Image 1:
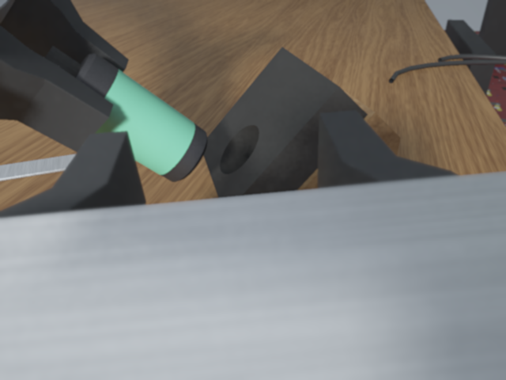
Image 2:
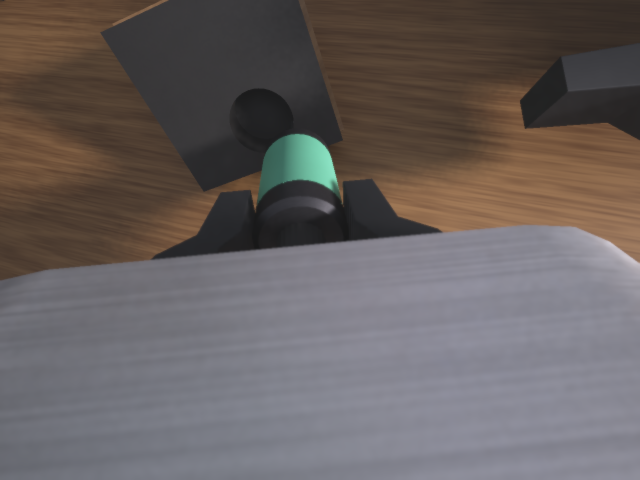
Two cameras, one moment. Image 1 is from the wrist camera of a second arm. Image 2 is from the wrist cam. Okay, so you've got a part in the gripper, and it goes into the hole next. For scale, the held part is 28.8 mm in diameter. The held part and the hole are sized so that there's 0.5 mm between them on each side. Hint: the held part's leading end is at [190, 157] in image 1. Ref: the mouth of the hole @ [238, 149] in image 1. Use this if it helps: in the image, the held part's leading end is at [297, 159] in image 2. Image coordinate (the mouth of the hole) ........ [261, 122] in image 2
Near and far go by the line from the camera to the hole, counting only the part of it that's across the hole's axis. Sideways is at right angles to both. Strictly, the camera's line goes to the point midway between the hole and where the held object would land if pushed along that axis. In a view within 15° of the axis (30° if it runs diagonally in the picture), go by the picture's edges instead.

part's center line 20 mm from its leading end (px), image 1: [155, 134]
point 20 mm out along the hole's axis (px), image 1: [209, 127]
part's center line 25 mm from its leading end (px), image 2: [298, 186]
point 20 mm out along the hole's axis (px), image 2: [258, 137]
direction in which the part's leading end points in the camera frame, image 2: [-0.07, -0.60, 0.80]
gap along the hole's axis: 22.1 mm
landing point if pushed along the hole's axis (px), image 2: [296, 141]
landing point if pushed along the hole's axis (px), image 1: [225, 180]
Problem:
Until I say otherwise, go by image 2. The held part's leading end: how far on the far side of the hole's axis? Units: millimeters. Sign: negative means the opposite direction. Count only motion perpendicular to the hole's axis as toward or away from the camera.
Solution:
+7.3
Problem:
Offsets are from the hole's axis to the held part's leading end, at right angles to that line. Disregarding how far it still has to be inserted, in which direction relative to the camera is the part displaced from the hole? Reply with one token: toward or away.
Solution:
away
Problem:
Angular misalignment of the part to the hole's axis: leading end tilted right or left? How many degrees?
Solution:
0.0°
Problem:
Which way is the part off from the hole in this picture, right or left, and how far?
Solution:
Right, 17.1 mm
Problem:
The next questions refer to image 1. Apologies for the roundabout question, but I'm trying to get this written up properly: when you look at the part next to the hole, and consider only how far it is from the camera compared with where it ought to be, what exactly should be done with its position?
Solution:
Move it farther from the camera
